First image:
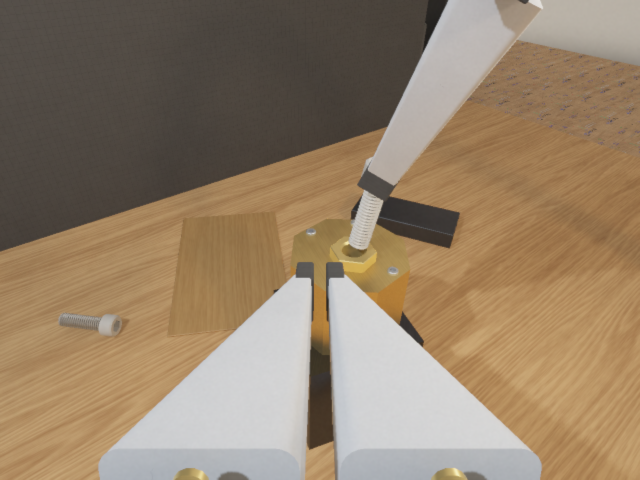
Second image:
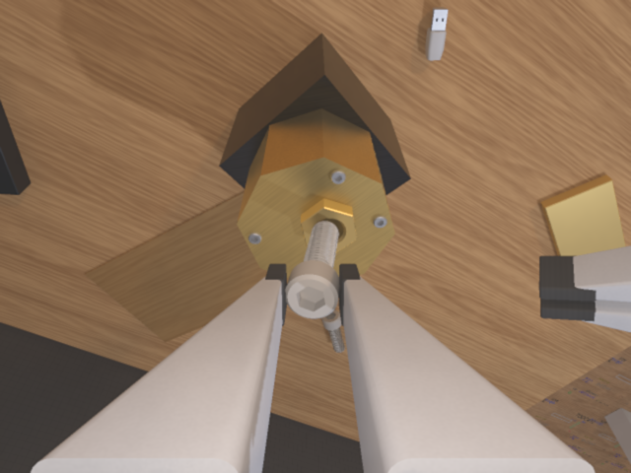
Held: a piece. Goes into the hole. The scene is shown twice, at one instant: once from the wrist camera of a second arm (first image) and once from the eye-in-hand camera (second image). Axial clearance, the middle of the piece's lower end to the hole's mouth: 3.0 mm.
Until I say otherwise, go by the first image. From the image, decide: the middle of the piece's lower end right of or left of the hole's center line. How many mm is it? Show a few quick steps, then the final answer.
Tip at (358, 243), hole at (353, 249)
Gap along the axis ≈ 3.0 mm
Pushed straight in, it lands at (357, 248)
Its miss has a component of 4.2 px right
Scale that way ≈ 1.75 px/mm
Offset = 4.2 / 1.75 = 2.4 mm
Answer: 2.4 mm right
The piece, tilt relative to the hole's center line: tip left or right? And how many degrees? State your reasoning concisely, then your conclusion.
Tip at (358, 243)
30 mm back along its center line: (372, 198)
If it were straight, that would be at (362, 198)
The difference has a component of 10.5 px right
At about 1.9 px/mm, that's 10.5 / 1.9 = 5.5 mm
Its back end leans asin(5.5 / 30) = 11° that way, so its tip points left
Answer: 11° left
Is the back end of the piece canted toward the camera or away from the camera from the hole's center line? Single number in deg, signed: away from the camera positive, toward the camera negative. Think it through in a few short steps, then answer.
Tip at (358, 243)
30 mm back along its center line: (372, 198)
If it were straight, that would be at (362, 198)
The difference has a component of 2.5 px away from the camera
At about 0.98 px/mm, that's 2.5 / 0.98 = 2.6 mm
Its back end leans asin(2.6 / 30) = 5° that way, so its tip points toward the camera
Answer: +5
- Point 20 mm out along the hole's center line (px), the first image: (356, 220)
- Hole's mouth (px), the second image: (329, 232)
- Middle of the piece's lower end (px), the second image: (325, 232)
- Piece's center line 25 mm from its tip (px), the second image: (319, 261)
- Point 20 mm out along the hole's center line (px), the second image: (330, 261)
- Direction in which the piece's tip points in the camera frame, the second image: [0.12, -0.47, 0.87]
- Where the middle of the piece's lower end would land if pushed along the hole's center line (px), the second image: (325, 228)
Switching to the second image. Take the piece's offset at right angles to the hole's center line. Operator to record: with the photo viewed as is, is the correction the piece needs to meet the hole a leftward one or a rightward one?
Rightward
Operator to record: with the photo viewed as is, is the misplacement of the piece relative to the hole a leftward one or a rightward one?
Leftward
